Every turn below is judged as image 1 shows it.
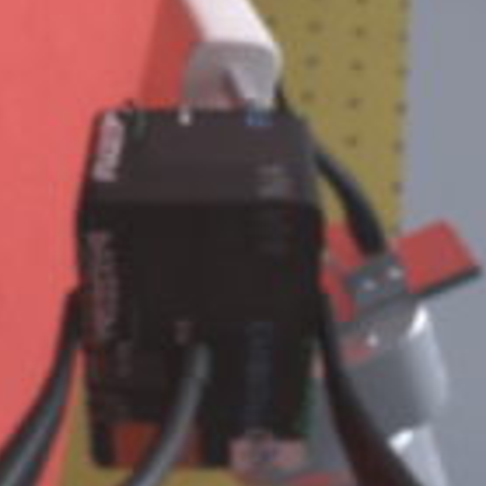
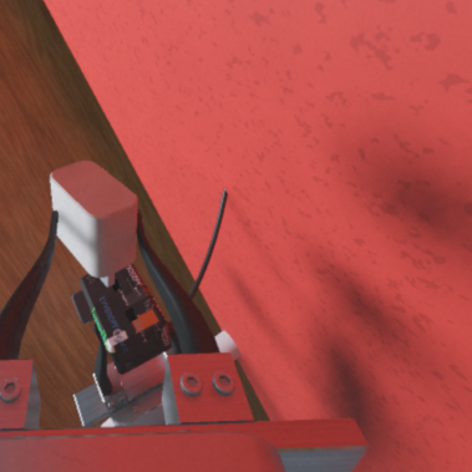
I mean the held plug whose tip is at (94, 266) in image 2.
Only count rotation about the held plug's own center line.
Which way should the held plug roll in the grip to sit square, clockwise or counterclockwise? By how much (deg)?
counterclockwise, 32°
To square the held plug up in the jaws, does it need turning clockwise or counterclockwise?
counterclockwise
